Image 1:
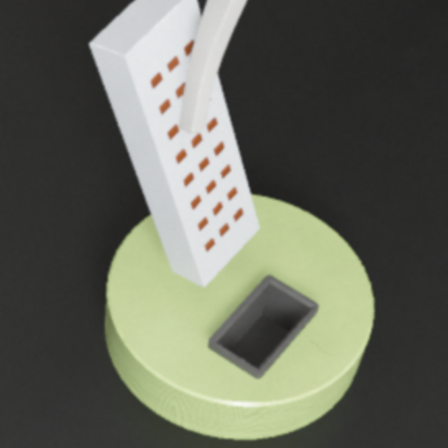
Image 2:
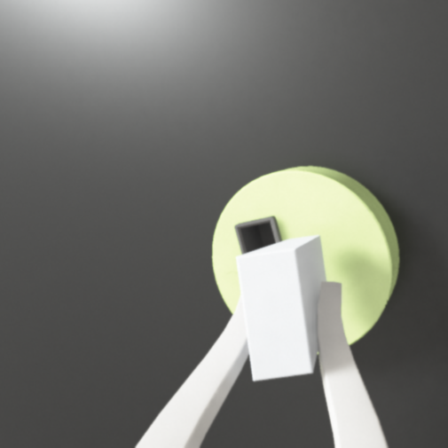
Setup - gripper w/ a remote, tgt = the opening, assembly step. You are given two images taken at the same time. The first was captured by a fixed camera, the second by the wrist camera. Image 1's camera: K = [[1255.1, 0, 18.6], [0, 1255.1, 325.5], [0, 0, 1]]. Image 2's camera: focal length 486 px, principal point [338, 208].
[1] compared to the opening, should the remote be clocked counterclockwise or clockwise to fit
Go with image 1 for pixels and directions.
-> counterclockwise
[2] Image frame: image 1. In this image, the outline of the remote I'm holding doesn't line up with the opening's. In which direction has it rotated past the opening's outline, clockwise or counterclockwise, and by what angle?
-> Clockwise, 5°.
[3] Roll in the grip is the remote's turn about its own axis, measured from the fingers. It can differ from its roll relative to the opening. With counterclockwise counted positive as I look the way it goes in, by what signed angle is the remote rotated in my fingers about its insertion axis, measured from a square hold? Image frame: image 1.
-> 9°
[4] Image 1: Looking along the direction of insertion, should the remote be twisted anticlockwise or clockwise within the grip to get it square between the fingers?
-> clockwise
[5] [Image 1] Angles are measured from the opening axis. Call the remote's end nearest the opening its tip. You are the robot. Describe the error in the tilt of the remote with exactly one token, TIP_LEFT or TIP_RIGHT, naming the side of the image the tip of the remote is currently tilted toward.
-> TIP_RIGHT
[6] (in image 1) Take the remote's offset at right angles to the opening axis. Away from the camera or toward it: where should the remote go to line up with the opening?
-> Toward it
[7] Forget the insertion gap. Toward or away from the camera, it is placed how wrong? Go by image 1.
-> Too far away from the camera
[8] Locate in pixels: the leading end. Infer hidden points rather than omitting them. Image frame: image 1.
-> [216, 250]
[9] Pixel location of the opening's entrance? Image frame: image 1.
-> [264, 323]
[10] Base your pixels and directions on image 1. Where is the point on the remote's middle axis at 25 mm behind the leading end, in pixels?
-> [202, 208]
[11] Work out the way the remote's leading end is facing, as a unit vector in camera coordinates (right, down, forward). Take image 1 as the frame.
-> [0.32, 0.61, 0.72]
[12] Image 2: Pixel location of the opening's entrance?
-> [262, 257]
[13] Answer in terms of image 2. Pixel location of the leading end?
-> [309, 270]
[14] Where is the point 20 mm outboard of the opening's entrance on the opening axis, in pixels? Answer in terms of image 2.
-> [246, 267]
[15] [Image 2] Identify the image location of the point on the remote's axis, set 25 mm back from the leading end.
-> [304, 275]
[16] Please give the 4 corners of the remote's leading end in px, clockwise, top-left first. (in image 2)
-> [289, 239], [319, 235], [328, 300], [298, 304]
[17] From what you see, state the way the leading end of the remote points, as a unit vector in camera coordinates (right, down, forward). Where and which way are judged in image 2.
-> [0.02, 0.02, 1.00]
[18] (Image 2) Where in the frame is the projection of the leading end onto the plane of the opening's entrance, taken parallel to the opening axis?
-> [316, 263]
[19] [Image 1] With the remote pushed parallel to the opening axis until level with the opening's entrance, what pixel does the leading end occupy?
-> [212, 270]
